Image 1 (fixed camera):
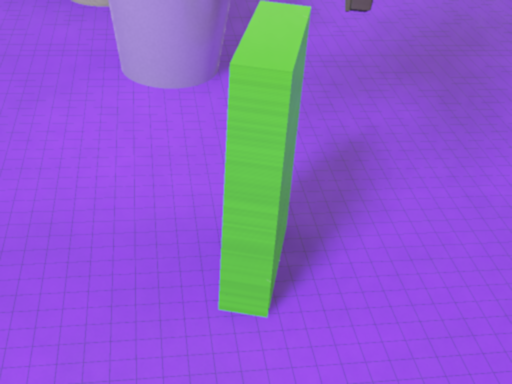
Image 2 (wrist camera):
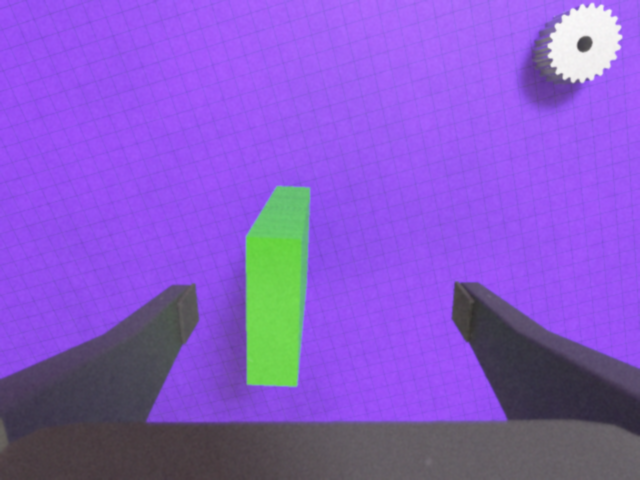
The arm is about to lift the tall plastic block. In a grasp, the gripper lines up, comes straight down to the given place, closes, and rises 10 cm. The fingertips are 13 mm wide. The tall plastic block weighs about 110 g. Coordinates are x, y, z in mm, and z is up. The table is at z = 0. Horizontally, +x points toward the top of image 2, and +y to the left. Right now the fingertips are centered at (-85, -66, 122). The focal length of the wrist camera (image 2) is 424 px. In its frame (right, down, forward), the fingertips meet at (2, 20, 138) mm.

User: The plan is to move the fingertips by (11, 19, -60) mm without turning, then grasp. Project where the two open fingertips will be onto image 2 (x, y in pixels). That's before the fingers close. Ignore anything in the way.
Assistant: (192, 221) and (375, 220)

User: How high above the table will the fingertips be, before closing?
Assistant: 62 mm

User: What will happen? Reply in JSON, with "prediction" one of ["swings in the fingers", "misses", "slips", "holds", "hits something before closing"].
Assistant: {"prediction": "holds"}

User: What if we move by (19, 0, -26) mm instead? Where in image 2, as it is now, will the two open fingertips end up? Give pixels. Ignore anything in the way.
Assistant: (213, 225) and (436, 223)

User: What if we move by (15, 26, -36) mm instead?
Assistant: (155, 227) and (364, 225)

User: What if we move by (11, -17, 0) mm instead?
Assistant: (248, 270) and (510, 268)

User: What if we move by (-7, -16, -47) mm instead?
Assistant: (266, 270) and (456, 268)

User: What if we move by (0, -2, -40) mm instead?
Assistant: (230, 260) and (430, 258)

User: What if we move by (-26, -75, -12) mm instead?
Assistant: (414, 353) and (639, 351)

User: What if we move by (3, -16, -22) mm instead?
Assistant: (256, 267) and (479, 266)

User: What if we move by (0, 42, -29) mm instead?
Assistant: (111, 269) and (322, 268)
